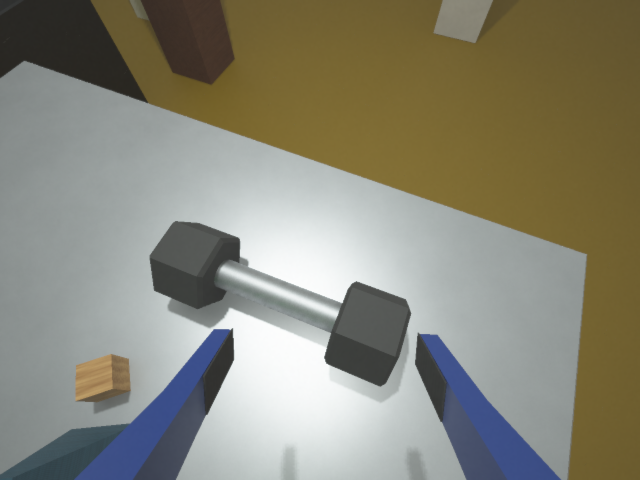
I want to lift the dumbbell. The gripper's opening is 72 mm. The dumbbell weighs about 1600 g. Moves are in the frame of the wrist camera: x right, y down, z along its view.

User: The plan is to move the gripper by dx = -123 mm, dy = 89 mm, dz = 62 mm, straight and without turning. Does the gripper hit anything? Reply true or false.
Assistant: true

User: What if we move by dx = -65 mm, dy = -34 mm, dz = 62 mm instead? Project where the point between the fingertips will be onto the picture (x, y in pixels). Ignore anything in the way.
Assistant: [212, 253]

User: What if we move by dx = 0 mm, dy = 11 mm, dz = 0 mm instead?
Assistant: [324, 374]

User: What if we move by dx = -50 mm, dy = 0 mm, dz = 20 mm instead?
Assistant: [214, 332]

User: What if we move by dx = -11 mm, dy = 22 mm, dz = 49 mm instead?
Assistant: [302, 358]

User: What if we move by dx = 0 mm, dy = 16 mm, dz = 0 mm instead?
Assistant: [324, 385]

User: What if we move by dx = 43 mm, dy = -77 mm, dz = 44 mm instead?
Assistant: [404, 174]

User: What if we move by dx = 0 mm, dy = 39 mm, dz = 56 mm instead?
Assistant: [323, 383]

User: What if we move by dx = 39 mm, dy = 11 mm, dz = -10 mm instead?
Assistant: [431, 385]
